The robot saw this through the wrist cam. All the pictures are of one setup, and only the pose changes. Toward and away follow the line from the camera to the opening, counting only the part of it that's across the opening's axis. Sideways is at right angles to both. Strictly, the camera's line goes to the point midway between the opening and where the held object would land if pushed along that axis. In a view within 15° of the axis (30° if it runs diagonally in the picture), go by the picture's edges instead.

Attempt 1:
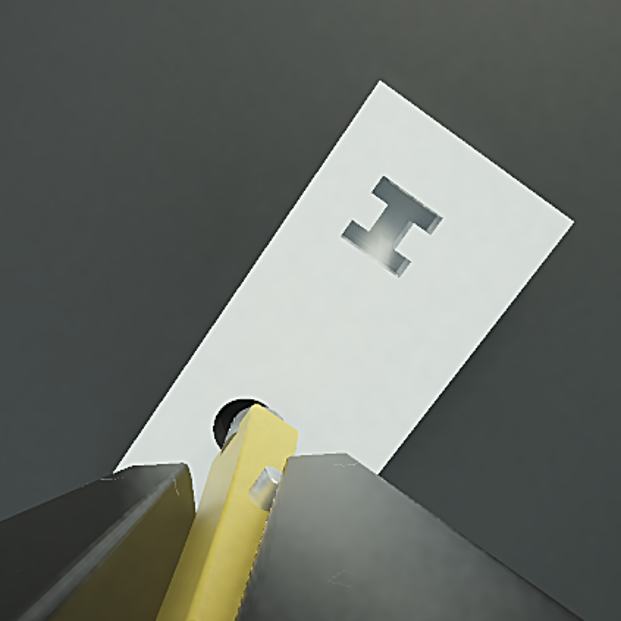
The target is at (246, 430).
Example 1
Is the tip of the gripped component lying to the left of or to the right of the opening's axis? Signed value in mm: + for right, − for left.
1.7
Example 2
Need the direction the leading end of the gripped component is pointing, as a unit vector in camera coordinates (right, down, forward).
[0.04, -0.23, 0.97]

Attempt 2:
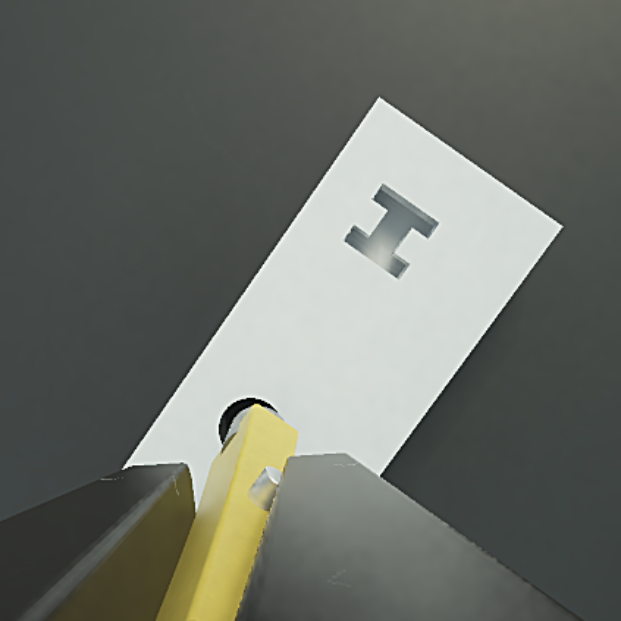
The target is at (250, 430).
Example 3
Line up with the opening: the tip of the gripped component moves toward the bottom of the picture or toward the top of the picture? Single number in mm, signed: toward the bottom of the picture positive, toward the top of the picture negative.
0.3
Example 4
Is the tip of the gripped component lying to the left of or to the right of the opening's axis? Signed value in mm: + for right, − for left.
1.4
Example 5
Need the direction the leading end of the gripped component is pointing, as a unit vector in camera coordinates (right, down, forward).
[0.04, -0.23, 0.97]

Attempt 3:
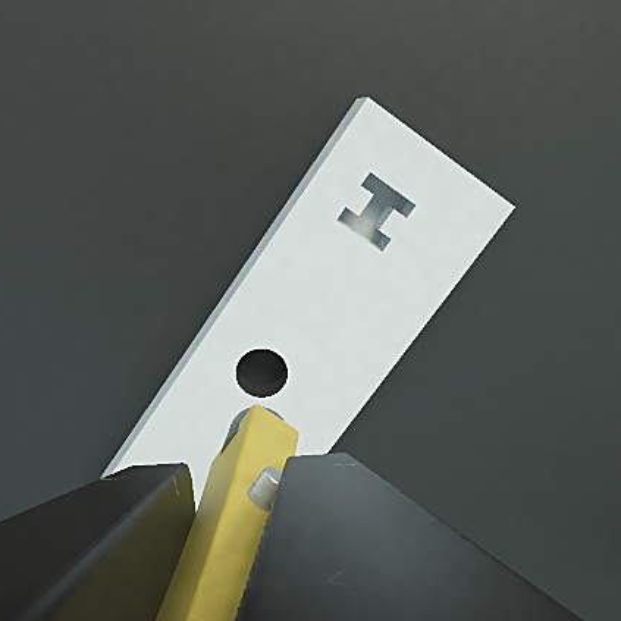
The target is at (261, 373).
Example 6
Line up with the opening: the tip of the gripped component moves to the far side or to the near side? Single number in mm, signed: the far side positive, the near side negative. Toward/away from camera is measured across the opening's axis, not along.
1.7
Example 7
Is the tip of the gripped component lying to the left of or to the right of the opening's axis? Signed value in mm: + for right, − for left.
-0.2
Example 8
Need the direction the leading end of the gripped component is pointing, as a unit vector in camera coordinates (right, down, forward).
[0.04, -0.23, 0.97]

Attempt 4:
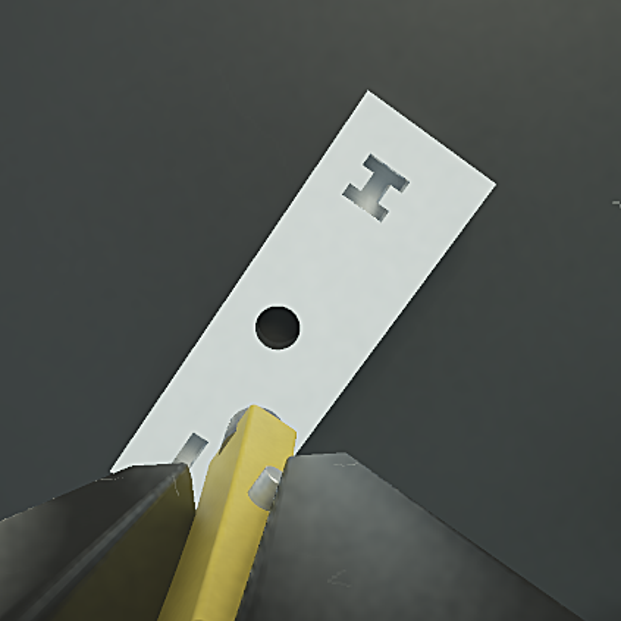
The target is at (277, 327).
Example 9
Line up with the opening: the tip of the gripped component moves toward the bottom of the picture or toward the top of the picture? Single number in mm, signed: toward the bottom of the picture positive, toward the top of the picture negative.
-3.6
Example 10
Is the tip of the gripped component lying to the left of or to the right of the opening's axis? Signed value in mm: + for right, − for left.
0.2
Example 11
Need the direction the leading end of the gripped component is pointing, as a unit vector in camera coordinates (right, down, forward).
[0.02, -0.23, 0.97]

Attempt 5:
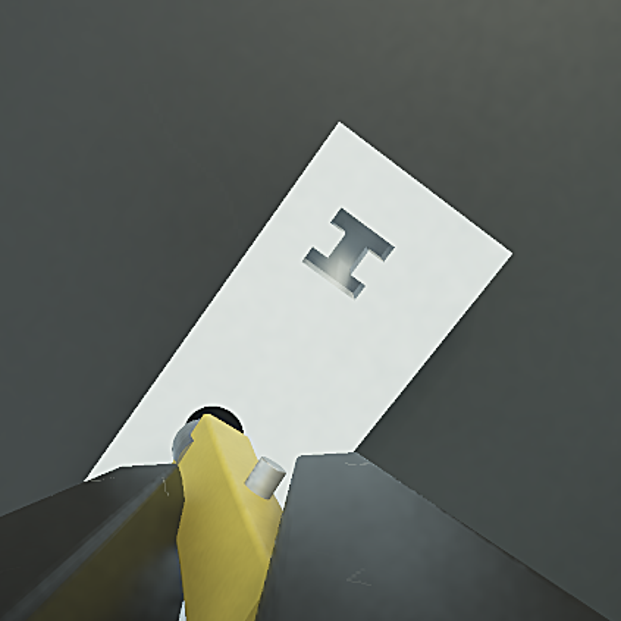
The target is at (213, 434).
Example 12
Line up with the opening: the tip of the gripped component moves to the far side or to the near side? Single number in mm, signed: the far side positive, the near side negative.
1.8
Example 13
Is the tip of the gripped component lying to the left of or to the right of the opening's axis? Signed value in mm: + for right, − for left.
-0.9
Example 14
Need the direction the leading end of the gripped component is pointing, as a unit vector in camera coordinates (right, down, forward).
[-0.23, -0.15, 0.96]

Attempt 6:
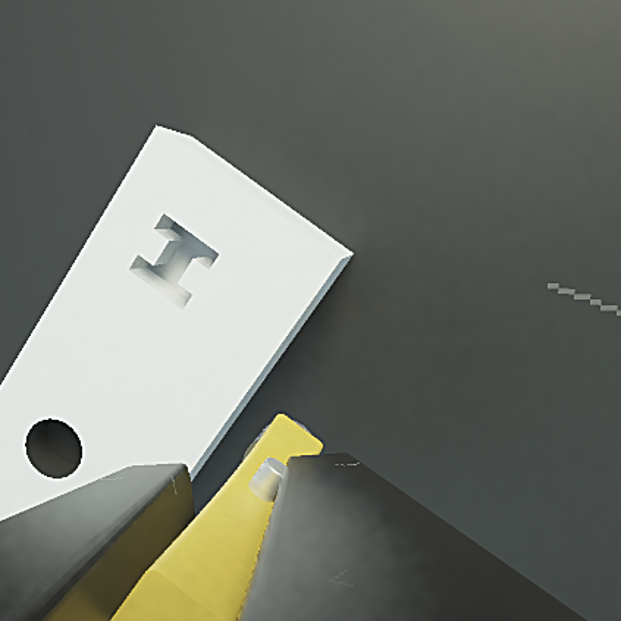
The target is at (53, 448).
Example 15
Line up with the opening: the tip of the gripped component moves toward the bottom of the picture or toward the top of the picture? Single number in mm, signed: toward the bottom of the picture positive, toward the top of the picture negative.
2.5
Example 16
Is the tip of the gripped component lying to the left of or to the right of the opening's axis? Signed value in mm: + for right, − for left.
33.5
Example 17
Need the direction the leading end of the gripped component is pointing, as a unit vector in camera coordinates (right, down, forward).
[0.17, -0.13, 0.98]

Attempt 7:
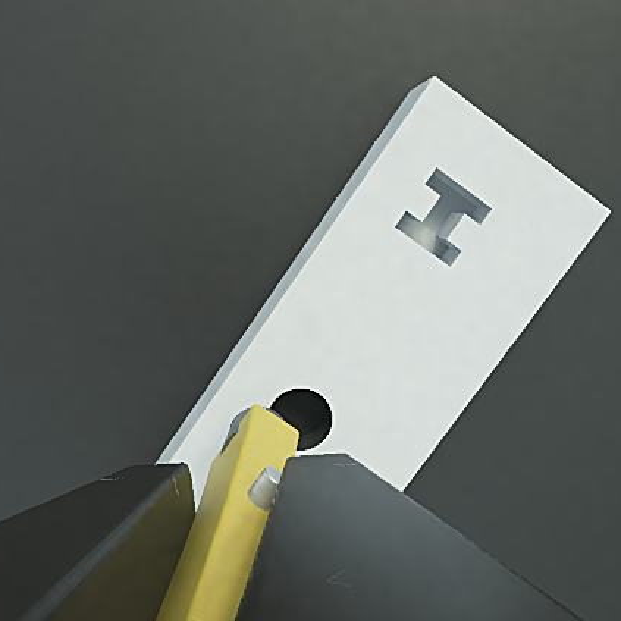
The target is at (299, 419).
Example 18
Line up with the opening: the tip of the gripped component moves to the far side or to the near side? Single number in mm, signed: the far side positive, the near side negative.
-0.4
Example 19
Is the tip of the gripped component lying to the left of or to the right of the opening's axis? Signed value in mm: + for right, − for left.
-5.5
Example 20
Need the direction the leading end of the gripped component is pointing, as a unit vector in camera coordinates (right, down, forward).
[0.04, -0.23, 0.97]
